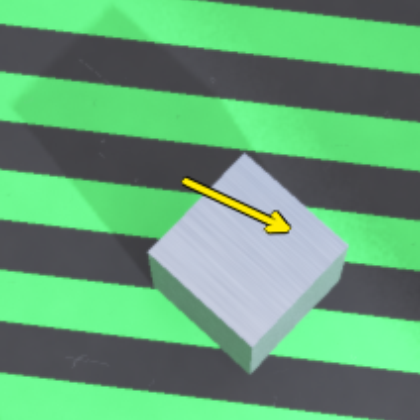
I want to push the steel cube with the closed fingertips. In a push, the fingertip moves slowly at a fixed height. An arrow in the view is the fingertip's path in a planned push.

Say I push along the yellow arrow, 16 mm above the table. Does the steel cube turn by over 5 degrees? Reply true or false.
true
